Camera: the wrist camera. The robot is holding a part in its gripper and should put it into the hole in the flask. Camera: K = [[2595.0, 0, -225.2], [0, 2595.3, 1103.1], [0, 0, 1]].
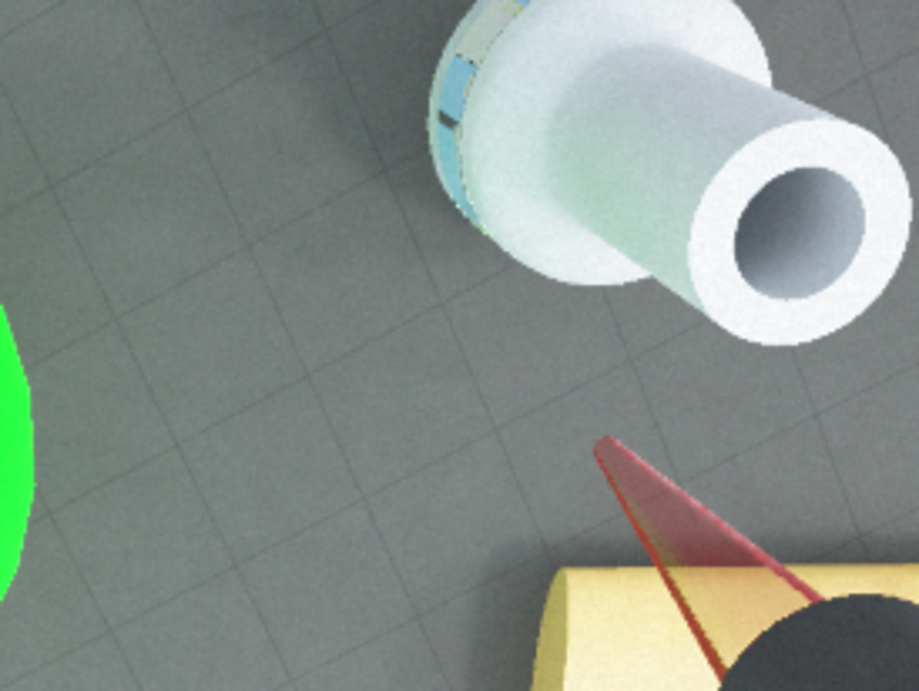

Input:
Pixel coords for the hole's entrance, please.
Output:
x=799, y=234

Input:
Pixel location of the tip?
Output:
x=605, y=448

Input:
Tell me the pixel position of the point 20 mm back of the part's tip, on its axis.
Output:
x=710, y=570

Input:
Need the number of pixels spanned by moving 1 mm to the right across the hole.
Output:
14.2

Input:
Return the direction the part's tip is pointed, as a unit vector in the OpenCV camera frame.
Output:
[0.00, -0.53, 0.85]

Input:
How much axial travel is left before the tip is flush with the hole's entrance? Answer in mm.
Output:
38 mm

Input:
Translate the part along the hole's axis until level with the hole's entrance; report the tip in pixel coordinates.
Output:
x=455, y=304

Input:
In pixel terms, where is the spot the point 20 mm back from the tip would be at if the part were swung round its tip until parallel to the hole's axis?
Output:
x=713, y=552

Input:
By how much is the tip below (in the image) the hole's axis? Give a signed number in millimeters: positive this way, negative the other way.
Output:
+5

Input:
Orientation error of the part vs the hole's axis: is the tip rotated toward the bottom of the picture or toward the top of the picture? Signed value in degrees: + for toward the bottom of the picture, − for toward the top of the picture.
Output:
-3

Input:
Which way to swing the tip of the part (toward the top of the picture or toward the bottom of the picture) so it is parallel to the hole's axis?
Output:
down
